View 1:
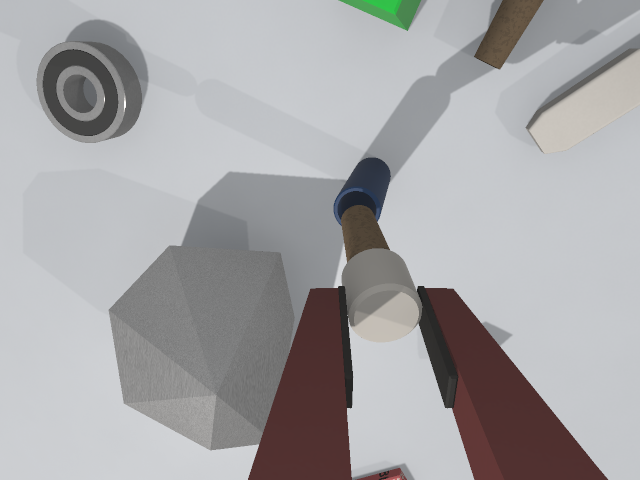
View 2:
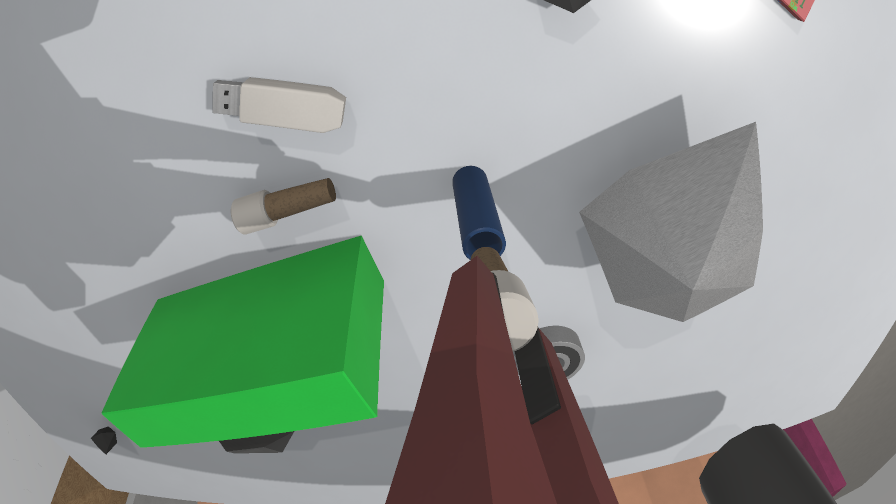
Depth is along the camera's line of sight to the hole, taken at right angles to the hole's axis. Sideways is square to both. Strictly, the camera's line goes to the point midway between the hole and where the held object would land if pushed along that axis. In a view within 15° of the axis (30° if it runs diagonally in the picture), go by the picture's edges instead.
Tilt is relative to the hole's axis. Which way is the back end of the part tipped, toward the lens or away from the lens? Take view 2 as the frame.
Toward the lens
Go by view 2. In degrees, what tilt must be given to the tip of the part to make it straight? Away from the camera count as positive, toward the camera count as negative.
-18°
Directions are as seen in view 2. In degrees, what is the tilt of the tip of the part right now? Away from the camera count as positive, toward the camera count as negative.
+18°
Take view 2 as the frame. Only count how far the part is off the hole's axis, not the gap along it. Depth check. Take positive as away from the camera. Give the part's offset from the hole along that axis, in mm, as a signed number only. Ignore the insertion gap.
-1.4
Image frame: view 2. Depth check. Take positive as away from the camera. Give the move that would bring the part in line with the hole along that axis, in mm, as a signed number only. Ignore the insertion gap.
+1.4
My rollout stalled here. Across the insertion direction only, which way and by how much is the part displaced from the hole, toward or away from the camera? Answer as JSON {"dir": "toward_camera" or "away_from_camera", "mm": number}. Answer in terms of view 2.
{"dir": "toward_camera", "mm": 1.4}
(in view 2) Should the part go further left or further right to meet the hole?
right
